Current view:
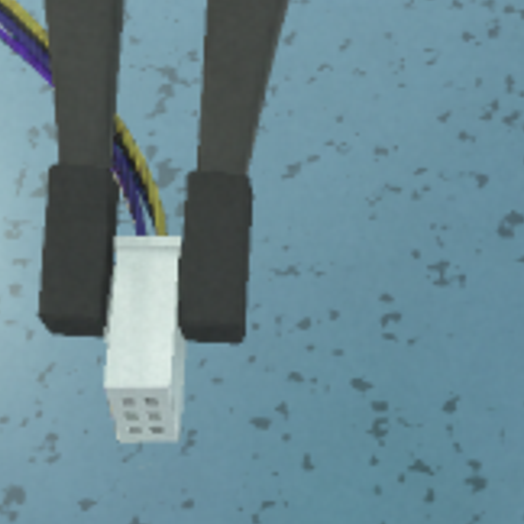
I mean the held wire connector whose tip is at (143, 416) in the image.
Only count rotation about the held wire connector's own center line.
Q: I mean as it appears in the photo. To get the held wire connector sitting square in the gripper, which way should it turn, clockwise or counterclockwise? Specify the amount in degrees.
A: 0°
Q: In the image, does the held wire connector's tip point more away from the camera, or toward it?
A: toward
